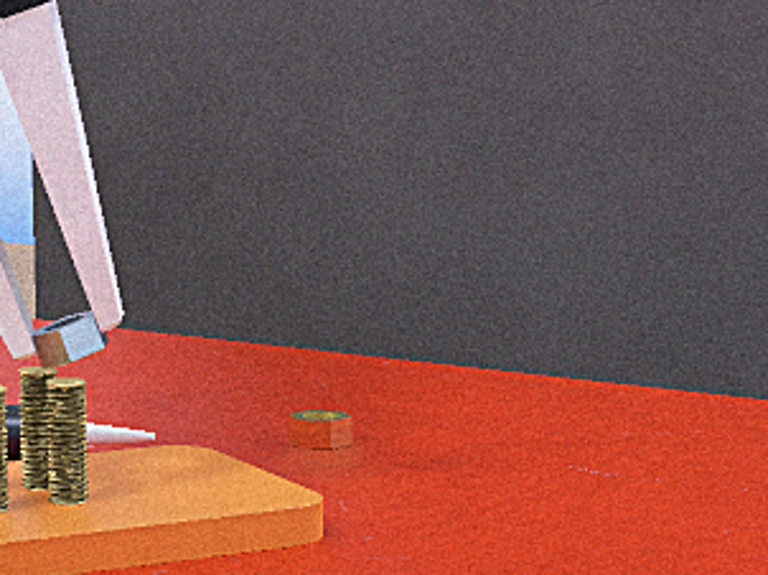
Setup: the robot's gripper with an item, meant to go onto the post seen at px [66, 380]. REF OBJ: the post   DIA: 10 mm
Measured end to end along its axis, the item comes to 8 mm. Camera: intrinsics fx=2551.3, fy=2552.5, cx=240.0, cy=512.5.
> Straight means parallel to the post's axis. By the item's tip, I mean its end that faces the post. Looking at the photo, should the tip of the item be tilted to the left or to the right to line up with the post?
To the left.
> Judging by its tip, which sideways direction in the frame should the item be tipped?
Left
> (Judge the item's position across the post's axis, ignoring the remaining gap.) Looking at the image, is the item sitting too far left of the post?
No
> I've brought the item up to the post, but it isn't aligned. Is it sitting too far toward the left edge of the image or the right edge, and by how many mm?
The right edge, 3 mm
